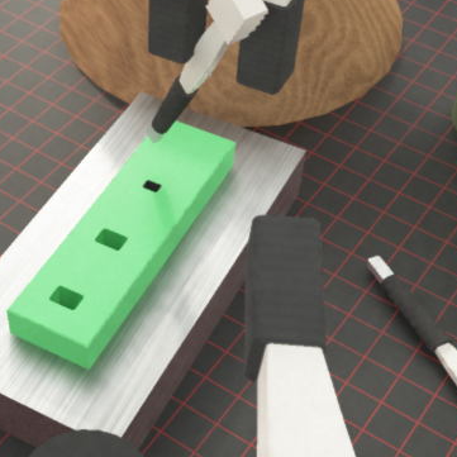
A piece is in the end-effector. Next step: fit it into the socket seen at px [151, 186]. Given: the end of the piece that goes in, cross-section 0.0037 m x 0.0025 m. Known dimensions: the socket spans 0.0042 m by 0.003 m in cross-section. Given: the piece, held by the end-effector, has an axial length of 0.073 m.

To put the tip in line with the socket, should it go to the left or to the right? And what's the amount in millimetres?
0.1 mm left
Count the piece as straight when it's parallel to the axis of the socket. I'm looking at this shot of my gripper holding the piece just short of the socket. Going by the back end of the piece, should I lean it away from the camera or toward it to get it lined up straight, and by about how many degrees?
Away from the camera, 26°
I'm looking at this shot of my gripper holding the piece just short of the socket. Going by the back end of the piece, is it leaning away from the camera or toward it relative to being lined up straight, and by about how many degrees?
Toward the camera, 26°
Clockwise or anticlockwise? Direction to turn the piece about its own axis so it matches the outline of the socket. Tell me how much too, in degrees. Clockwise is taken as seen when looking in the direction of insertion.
Hard to tell from this view: probably between 23° anticlockwise and 52° anticlockwise. A closer look or another angle would help.
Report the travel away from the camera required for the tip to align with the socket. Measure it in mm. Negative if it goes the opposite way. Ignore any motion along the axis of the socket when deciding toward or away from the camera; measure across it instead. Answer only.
-10.9
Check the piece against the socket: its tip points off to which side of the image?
Left
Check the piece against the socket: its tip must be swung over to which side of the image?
Right
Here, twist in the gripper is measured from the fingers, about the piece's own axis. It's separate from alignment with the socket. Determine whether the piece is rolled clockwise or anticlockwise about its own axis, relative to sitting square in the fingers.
Clockwise
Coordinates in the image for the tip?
[153, 136]
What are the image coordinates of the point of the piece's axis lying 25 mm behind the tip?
[178, 97]
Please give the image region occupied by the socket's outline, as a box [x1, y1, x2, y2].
[141, 179, 161, 192]
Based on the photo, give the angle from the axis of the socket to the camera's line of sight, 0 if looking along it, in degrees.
45
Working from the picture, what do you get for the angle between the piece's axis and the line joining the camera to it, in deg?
26
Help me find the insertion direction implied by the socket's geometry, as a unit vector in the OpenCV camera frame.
[0.01, 0.65, 0.76]
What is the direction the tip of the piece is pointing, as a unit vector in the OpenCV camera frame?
[-0.21, 0.25, 0.95]
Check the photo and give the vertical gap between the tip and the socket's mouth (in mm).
7.2
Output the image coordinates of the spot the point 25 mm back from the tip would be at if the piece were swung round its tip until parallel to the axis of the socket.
[154, 59]
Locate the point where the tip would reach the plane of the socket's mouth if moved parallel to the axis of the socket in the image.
[152, 157]
